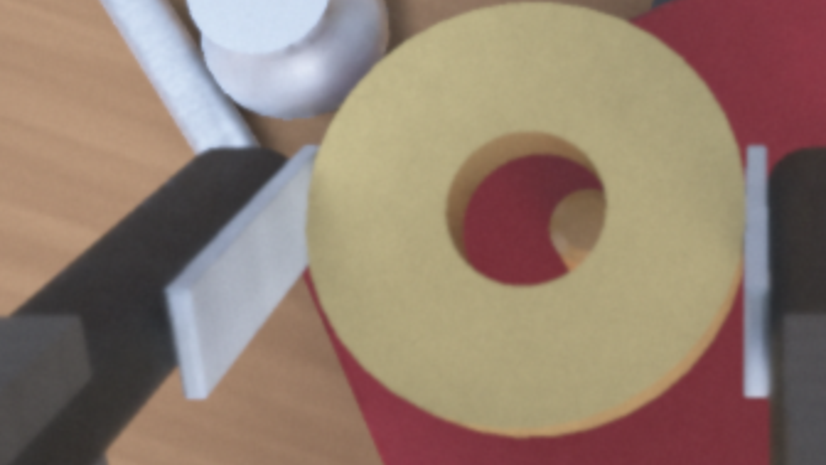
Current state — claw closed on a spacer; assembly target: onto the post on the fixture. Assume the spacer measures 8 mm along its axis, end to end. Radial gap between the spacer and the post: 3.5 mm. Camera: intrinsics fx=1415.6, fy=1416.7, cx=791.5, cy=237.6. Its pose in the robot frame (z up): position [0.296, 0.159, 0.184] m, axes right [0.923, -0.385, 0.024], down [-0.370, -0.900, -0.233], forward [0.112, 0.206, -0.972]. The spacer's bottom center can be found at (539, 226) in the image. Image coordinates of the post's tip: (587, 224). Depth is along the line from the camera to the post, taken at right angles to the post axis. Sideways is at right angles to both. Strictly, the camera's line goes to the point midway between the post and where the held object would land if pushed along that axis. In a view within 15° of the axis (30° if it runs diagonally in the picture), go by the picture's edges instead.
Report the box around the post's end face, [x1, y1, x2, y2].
[560, 198, 614, 250]
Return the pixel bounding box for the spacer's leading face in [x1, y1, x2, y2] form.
[329, 31, 747, 435]
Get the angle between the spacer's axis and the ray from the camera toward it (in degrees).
17.0 deg
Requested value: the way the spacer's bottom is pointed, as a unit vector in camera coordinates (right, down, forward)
[0.00, 0.23, 0.97]
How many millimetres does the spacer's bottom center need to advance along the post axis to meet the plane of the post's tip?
8 mm
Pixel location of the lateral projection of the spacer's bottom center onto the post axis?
(578, 206)
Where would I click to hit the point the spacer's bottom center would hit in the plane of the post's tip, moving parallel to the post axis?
(550, 243)
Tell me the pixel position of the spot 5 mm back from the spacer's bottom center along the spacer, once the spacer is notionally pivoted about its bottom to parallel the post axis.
(531, 214)
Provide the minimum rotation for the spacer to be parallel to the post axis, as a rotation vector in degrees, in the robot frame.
[0, 1, 0]
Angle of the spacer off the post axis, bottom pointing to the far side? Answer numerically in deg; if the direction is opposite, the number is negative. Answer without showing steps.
-0.6
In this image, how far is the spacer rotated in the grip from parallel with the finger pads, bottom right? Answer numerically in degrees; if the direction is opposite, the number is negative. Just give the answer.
1.1
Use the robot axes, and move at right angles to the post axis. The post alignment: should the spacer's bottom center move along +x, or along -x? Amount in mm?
+x, 4 mm
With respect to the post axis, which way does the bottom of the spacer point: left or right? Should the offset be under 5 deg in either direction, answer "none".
none
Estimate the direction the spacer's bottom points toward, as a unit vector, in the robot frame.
[0.02, -0.01, -1.00]
